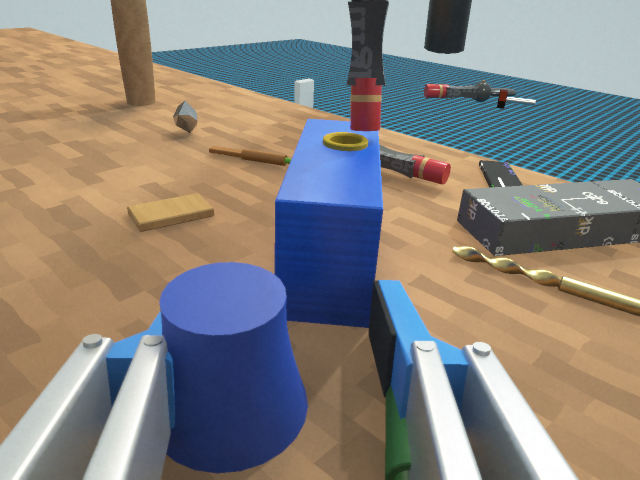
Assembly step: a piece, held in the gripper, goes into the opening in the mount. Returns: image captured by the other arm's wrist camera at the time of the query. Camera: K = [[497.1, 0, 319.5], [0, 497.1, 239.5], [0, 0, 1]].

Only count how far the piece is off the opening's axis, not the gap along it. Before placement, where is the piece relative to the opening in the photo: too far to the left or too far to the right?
It's too far to the right.

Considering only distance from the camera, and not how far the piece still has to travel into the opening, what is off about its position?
It is too far from the camera

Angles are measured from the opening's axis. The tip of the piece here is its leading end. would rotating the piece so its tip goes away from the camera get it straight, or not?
yes

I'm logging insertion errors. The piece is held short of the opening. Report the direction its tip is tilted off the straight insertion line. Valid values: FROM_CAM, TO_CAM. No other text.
TO_CAM

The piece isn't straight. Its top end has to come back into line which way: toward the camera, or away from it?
toward

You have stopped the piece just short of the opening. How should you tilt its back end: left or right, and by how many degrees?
Right, 3°
